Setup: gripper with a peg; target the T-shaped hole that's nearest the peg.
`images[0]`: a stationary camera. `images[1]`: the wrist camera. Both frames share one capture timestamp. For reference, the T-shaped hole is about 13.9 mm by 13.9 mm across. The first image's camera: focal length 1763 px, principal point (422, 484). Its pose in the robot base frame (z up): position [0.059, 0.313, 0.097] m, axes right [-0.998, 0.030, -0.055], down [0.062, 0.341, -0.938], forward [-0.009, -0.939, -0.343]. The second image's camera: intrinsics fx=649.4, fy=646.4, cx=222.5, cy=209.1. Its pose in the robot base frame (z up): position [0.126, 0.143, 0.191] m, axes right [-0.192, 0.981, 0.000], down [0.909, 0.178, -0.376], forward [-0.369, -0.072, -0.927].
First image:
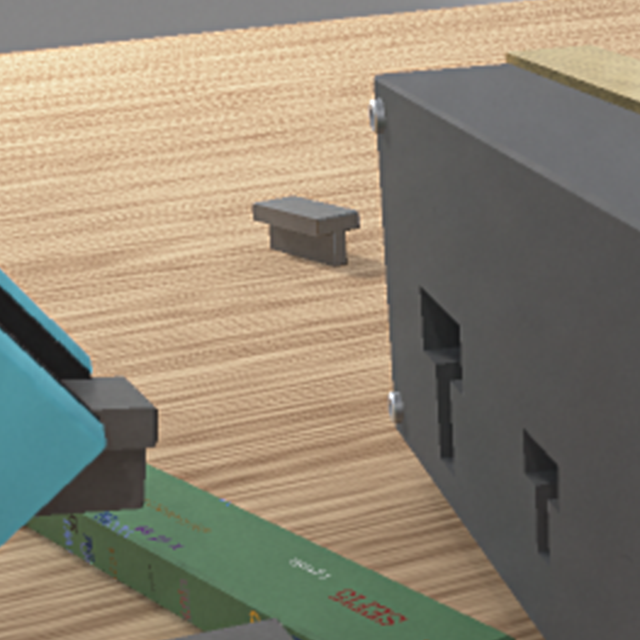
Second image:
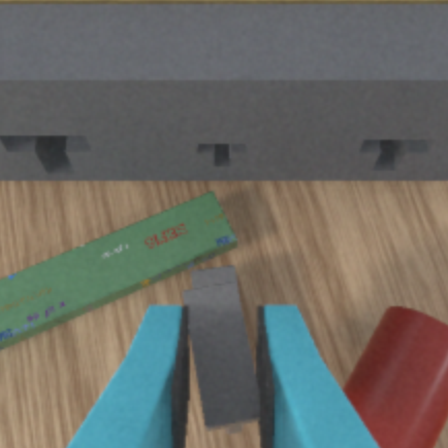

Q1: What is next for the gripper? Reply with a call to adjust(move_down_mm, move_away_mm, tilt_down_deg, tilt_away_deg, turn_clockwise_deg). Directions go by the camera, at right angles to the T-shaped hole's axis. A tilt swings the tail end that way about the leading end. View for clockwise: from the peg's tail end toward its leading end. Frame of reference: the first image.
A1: adjust(11.7, 1.1, 3, 13, 0)

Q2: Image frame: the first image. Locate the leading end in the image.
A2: (142, 447)

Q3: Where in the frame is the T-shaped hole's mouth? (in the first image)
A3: (541, 503)

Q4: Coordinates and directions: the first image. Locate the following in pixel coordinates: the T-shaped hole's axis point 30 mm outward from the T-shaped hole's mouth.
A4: (280, 538)

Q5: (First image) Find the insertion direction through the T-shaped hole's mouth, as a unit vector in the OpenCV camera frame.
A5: [0.97, -0.13, 0.19]

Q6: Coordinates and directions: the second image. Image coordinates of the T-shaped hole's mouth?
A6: (221, 155)

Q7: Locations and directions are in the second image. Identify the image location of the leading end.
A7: (209, 295)

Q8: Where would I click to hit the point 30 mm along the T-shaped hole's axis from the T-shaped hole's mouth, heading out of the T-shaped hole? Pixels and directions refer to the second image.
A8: (221, 256)

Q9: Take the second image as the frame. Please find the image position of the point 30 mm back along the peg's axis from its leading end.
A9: (233, 420)

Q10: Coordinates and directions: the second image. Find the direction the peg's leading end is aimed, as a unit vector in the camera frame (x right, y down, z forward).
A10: [-0.19, -0.85, 0.49]

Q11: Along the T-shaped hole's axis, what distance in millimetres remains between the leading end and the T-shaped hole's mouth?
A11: 43.7 mm

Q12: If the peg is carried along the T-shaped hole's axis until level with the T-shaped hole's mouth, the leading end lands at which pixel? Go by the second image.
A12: (210, 136)

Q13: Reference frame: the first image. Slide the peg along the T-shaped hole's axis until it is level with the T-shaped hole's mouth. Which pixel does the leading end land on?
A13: (531, 400)
